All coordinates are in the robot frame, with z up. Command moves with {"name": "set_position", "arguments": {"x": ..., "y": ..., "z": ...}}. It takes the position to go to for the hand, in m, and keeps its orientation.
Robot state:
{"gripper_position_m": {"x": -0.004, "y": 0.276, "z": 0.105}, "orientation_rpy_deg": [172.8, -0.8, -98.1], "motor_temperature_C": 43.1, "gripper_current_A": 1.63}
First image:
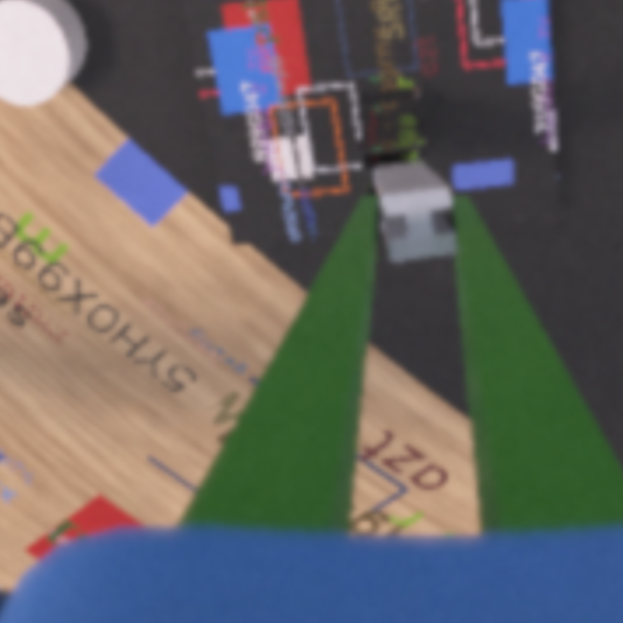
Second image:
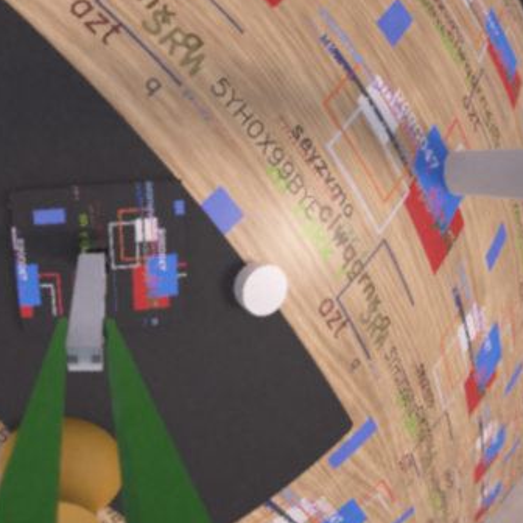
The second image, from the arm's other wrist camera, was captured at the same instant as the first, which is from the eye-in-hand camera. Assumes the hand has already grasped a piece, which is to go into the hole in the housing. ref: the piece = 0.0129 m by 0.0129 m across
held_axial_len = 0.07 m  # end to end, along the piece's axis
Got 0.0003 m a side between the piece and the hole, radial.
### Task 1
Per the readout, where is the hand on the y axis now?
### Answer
0.276 m
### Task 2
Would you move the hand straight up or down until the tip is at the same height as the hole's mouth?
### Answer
{"name": "set_position", "arguments": {"x": -0.004, "y": 0.276, "z": 0.095}}
